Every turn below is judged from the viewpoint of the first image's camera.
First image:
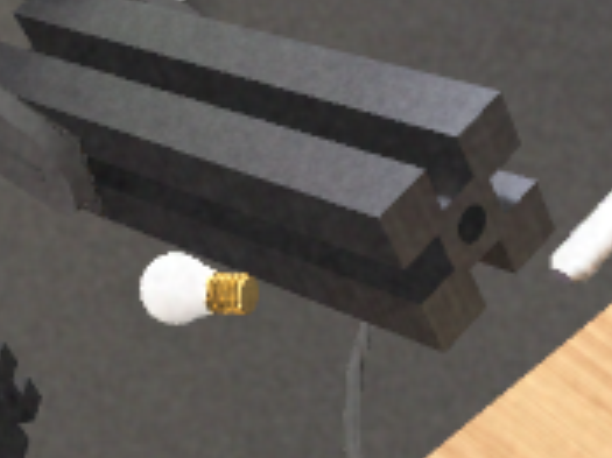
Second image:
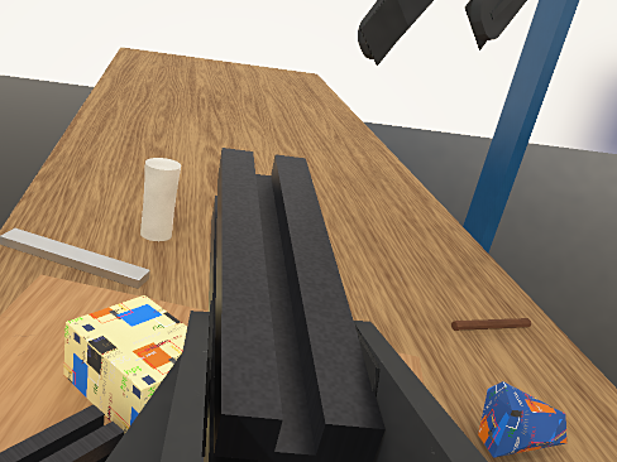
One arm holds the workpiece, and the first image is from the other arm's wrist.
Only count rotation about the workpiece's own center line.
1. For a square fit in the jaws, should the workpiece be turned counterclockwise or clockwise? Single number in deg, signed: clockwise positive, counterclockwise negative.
+4
